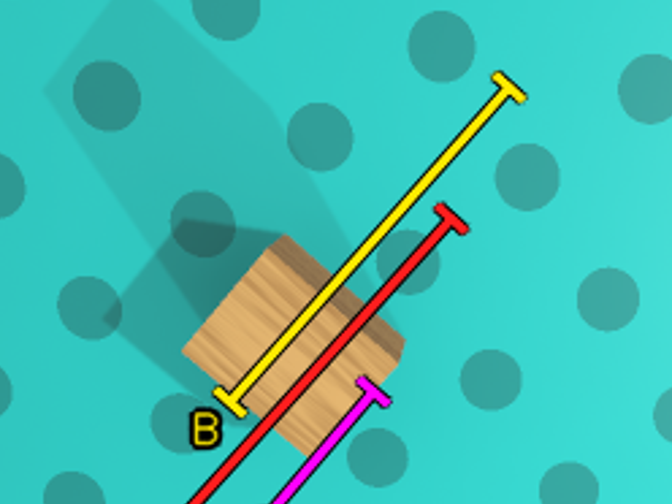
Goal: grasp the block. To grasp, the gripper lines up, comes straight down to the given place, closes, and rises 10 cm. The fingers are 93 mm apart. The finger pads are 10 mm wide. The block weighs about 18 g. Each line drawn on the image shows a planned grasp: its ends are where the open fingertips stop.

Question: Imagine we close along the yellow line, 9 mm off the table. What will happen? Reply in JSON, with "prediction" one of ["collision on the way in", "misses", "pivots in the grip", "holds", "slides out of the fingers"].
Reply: {"prediction": "holds"}
